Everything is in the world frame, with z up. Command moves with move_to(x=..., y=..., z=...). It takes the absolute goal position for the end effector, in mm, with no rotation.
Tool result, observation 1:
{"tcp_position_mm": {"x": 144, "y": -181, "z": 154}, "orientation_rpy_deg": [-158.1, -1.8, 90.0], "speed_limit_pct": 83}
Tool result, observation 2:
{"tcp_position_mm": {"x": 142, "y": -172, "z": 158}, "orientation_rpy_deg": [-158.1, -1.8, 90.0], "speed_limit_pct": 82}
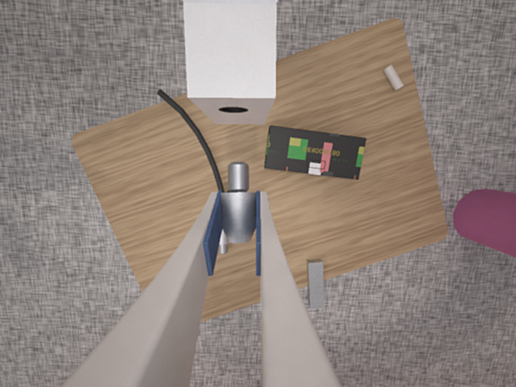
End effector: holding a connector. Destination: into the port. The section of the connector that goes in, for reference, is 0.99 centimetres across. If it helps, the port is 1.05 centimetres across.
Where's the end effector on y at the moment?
-172
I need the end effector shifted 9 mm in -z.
move_to(x=142, y=-172, z=149)
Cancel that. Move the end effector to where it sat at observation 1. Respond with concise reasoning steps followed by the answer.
Now at {"x": 142, "y": -172, "z": 158}
Move by {"x": 2, "y": -9, "z": -4}
x: 142 + 2 = 144
y: -172 - 9 = -181
z: 158 - 4 = 154
Answer: move_to(x=144, y=-181, z=154)
